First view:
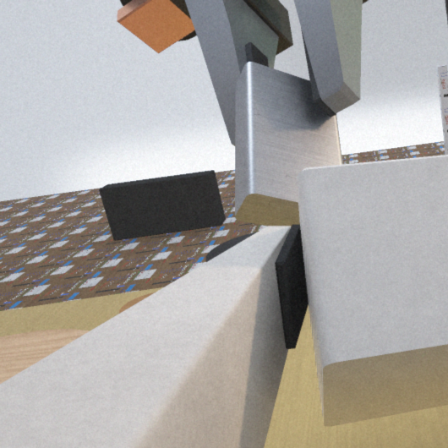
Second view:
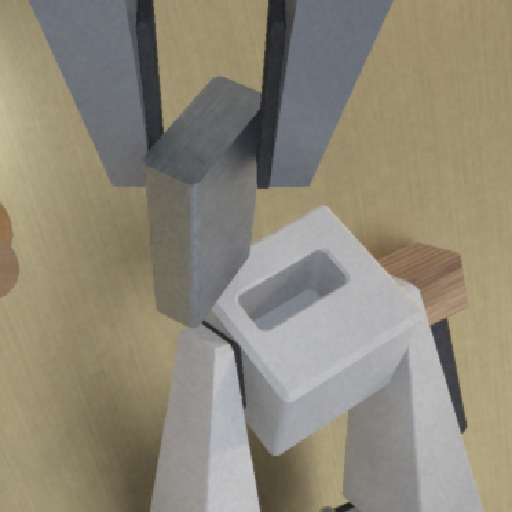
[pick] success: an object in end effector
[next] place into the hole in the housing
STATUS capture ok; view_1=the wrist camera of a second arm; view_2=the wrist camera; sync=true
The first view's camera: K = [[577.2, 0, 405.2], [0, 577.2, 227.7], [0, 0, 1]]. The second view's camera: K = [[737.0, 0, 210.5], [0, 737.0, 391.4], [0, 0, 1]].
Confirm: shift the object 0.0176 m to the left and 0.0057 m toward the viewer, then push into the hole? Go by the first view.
No. That move goes the wrong way. Swing the object's back end 2.7 deg to the left and 2.8 deg toward the viewer, pivoting on its tip. Roll it 25.2 deg clockwise, as seen from its back end. Move the object 0.0176 m to the right and 0.0057 m toward the viewer. Then push it straight in.
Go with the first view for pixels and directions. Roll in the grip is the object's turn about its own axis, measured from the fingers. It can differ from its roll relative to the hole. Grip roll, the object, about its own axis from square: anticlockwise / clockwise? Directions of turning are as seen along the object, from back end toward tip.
Clockwise
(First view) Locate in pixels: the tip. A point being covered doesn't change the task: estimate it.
(293, 216)
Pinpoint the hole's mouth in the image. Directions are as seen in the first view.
(385, 220)
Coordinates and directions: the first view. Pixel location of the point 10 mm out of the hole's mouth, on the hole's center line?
(376, 179)
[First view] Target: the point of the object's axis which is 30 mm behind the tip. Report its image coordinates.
(287, 111)
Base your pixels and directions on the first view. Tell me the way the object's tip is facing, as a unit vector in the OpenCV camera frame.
[0.16, 0.82, -0.54]
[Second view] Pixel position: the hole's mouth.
(292, 287)
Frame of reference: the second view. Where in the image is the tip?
(203, 279)
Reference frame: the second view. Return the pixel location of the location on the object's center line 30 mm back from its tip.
(205, 165)
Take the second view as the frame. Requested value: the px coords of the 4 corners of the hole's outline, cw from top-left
(234, 296), (321, 245), (350, 278), (262, 331)
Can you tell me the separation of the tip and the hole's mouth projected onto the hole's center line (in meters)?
0.0081 m
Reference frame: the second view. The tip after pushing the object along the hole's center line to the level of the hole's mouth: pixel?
(204, 300)
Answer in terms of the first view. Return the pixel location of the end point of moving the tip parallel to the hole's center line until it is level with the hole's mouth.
(298, 251)
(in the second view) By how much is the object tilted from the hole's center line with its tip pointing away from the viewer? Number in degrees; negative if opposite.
-3.8
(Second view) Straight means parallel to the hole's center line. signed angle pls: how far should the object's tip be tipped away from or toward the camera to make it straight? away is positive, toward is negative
+3.8°
